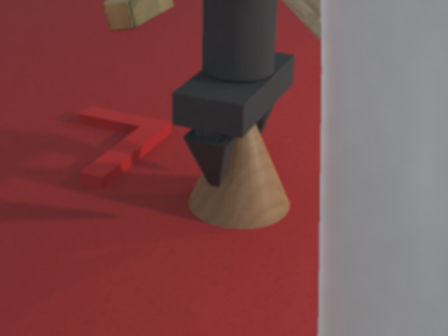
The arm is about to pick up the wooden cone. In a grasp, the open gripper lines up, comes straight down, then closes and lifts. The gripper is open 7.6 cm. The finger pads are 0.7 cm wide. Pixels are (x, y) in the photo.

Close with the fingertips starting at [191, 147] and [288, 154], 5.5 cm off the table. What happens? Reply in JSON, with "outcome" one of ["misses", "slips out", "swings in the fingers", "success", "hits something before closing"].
{"outcome": "slips out"}
